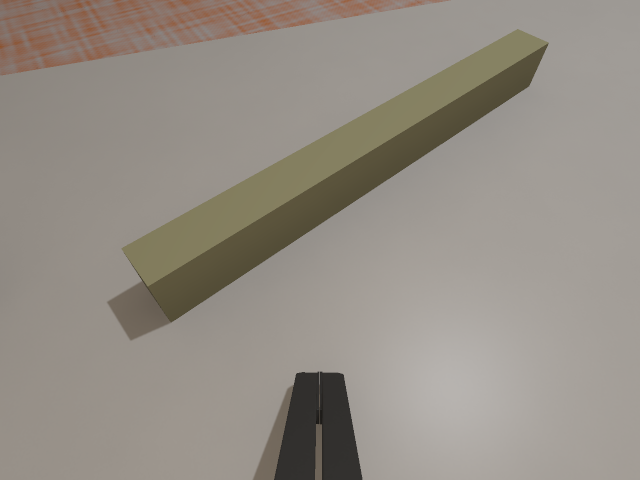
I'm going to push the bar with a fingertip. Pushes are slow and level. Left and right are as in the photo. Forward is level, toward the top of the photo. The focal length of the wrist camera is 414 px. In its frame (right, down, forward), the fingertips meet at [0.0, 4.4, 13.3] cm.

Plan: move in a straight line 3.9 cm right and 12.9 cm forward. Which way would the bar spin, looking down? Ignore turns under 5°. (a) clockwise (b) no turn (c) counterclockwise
b

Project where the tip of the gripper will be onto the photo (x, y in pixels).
[396, 124]

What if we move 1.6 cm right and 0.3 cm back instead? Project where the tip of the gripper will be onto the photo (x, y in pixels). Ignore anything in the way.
[369, 386]

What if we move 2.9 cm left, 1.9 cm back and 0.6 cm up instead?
[216, 438]
